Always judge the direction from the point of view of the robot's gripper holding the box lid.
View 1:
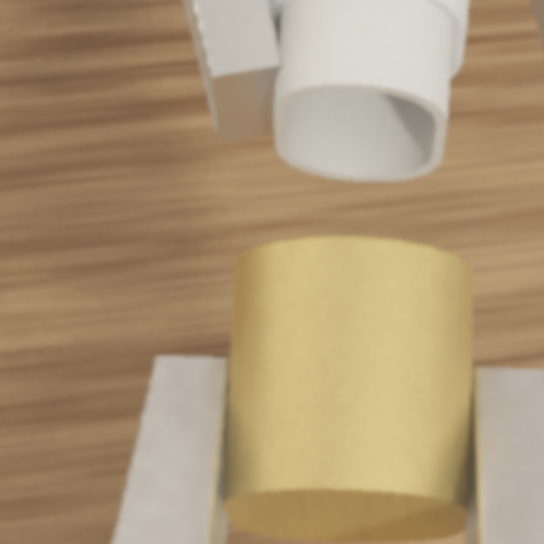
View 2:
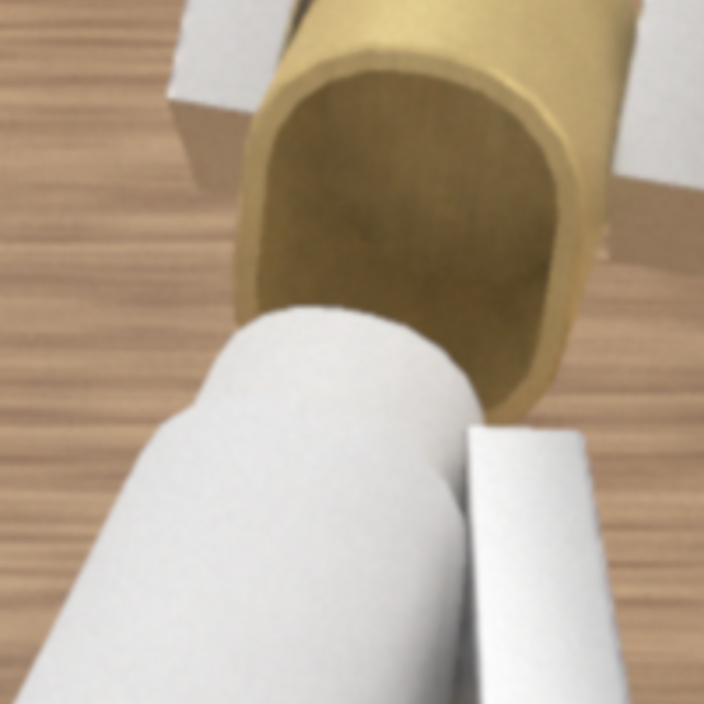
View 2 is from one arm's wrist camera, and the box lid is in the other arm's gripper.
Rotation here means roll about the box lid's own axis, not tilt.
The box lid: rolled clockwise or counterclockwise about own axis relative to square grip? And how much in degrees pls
2° counterclockwise
